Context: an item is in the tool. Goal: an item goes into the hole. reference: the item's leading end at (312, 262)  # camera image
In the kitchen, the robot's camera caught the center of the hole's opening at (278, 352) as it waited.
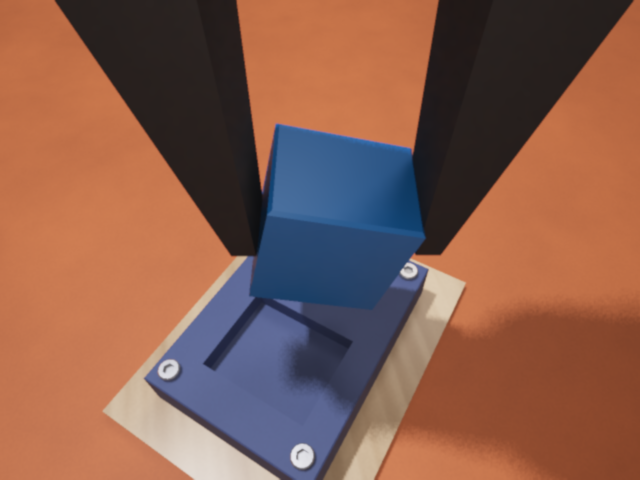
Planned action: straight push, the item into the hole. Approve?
No. Swing the item's upper end 14° to the left and 6° further from the camera, pivoting on its bottom. Twist it 31° clockwise, as seen from its upper end. Move the item 0.0124 m to the left and 0.0102 m nearer to the camera. Then guide it straight in.
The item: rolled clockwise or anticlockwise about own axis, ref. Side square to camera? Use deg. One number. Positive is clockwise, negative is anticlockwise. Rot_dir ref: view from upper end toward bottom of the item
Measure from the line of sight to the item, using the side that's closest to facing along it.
-18
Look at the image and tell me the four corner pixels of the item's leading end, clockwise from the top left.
(259, 218), (363, 233), (368, 308), (252, 295)
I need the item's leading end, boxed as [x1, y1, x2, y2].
[252, 218, 368, 308]
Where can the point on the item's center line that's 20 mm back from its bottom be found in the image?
(330, 217)
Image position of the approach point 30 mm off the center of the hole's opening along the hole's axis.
(267, 300)
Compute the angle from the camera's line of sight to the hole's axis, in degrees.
25
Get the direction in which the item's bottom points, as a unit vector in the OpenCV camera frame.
[-0.23, 0.55, 0.80]
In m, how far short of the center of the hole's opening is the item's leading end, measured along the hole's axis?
0.0296 m
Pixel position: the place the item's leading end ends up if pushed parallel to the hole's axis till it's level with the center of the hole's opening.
(315, 316)
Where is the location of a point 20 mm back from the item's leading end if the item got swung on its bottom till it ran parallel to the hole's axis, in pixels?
(309, 211)
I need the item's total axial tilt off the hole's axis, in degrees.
15
